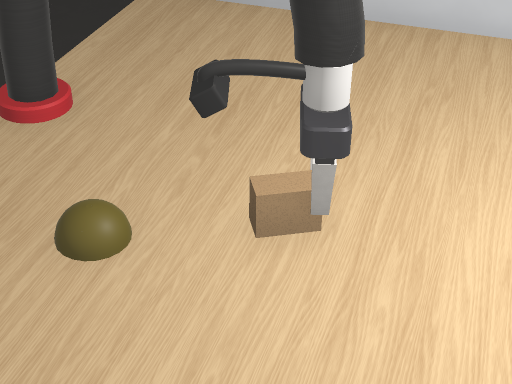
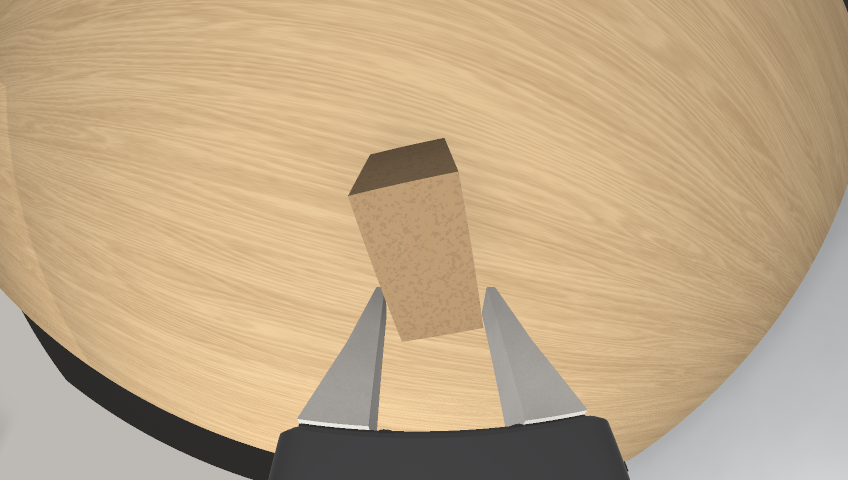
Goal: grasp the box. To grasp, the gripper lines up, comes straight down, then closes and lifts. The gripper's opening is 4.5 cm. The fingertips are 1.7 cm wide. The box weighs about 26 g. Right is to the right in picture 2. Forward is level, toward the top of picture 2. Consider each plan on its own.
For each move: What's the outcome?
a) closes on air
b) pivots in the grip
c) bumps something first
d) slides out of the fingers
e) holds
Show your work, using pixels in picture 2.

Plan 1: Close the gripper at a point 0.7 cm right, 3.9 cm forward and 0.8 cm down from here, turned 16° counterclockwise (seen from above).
Open fingertips: (400, 227) and (505, 202)
Their height above the table: 1.9 cm
Way in: a finger hits the box at (402, 284).
Answer: c

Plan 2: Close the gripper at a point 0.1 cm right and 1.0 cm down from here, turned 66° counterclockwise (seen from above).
Open fingertips: (416, 317) and (458, 250)
Their height above the table: 1.6 cm
Way in: a finger hits the box at (451, 290).
Answer: c
